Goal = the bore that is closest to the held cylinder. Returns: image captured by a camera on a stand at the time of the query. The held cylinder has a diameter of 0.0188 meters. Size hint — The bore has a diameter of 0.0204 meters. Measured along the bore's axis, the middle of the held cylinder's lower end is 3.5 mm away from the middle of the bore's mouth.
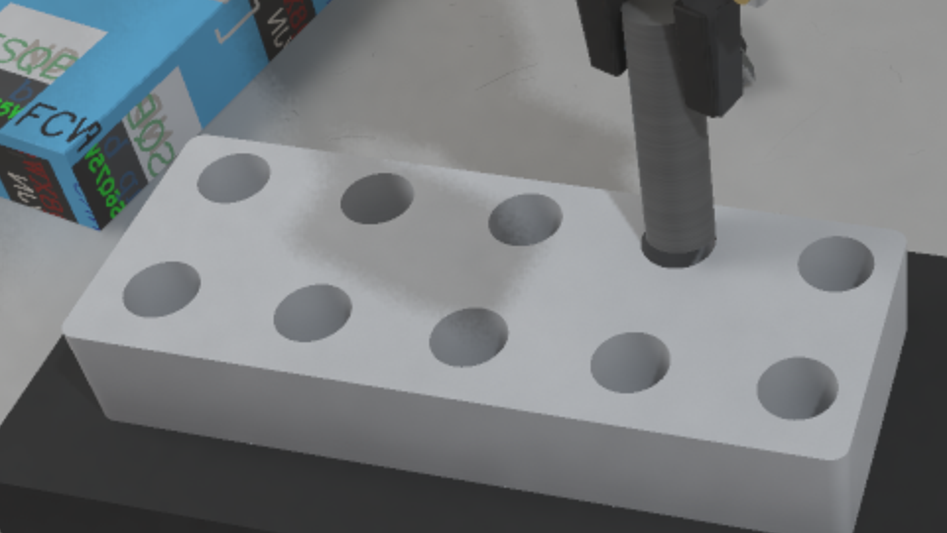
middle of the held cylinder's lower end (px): (680, 232)
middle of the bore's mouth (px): (678, 241)
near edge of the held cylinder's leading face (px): (683, 252)
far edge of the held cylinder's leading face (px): (677, 212)
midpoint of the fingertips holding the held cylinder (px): (665, 77)
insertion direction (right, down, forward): [0.04, 0.69, 0.72]
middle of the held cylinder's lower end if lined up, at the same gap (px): (677, 232)
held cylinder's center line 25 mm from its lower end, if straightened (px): (671, 164)
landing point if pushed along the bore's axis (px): (681, 241)

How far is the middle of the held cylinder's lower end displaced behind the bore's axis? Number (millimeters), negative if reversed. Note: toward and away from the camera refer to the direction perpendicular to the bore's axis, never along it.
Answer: -0.3

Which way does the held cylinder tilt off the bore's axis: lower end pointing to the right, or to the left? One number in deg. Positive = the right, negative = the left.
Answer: -2

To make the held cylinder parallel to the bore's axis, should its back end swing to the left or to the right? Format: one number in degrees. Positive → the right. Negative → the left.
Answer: -2

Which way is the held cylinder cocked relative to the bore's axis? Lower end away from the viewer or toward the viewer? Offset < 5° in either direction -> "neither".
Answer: toward

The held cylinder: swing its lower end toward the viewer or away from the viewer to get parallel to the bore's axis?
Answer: away
